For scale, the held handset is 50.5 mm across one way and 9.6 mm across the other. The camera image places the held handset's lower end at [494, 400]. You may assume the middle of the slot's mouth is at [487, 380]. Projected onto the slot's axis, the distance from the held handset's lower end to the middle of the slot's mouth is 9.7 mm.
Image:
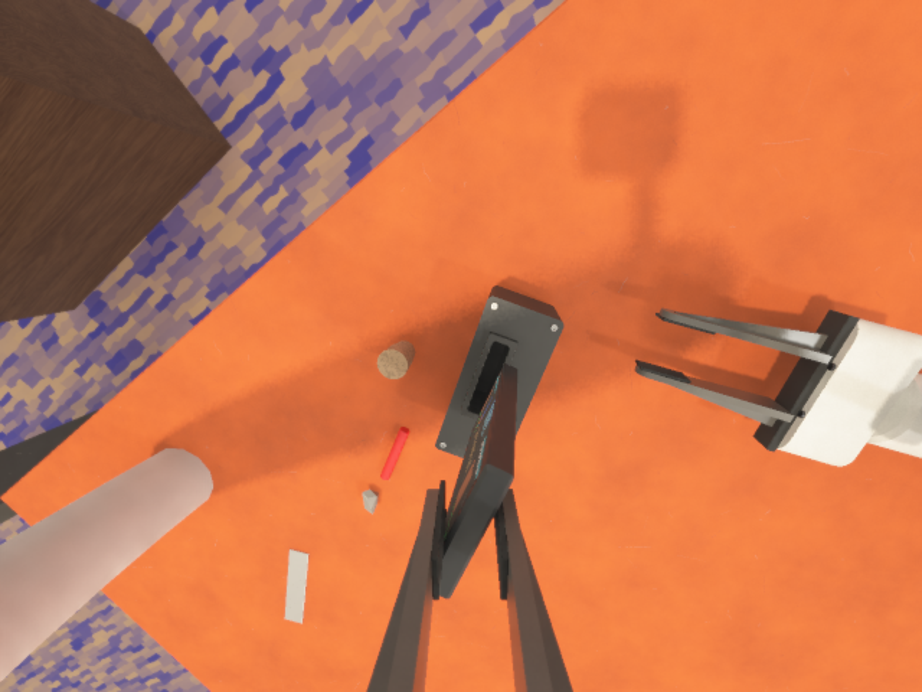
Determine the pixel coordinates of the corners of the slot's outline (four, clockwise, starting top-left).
[493, 340], [510, 347], [482, 416], [466, 410]
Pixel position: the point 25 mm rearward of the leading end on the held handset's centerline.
[491, 415]
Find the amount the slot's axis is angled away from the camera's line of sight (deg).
22
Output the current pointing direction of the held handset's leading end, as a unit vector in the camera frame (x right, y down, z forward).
[0.13, -0.20, 0.97]
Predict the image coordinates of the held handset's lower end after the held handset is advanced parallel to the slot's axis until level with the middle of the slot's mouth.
[495, 394]
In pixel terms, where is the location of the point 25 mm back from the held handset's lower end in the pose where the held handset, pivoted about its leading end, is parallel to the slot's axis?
[492, 418]
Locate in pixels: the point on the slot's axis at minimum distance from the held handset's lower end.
[486, 385]
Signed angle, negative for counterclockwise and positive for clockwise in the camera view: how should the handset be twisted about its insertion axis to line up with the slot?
-4°
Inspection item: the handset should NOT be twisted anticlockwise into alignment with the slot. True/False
False
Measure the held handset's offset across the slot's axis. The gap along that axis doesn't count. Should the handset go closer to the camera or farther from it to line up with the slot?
Closer
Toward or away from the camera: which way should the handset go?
Toward the camera
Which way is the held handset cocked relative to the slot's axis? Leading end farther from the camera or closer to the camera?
Farther
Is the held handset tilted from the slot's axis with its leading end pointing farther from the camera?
Yes
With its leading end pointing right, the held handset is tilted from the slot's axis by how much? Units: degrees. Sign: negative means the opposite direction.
2
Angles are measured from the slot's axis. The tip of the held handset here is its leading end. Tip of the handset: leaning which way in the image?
Right
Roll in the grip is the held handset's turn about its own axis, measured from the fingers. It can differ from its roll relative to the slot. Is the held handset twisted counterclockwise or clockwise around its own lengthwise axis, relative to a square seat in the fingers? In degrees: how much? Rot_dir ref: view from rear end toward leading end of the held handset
24° clockwise
